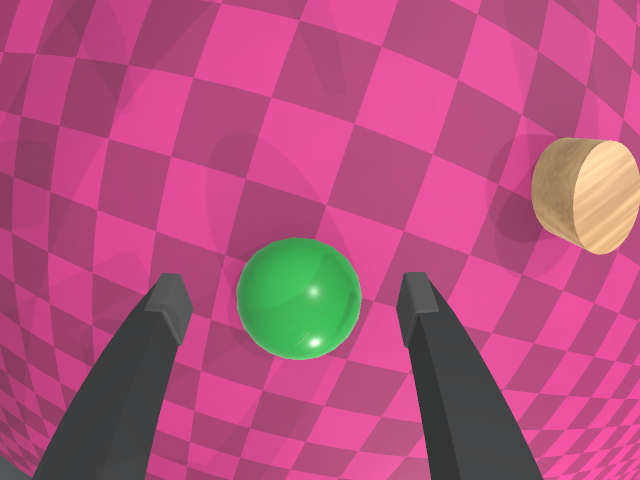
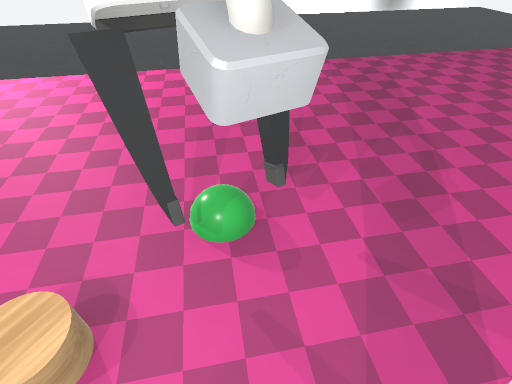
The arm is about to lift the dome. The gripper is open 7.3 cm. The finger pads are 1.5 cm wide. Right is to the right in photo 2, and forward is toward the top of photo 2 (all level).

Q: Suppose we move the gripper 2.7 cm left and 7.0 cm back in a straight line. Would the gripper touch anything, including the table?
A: No
